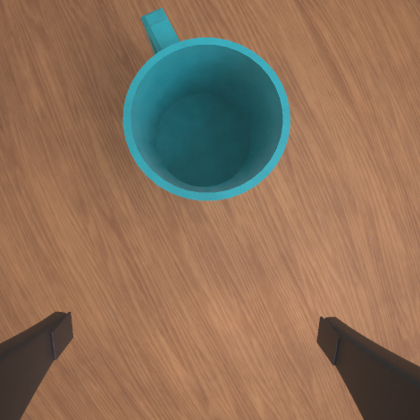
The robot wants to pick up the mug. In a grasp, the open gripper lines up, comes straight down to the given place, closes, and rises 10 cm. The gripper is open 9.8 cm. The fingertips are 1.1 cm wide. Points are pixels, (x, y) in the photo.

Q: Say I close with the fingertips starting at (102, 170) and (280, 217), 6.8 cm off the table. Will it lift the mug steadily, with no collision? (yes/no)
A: no
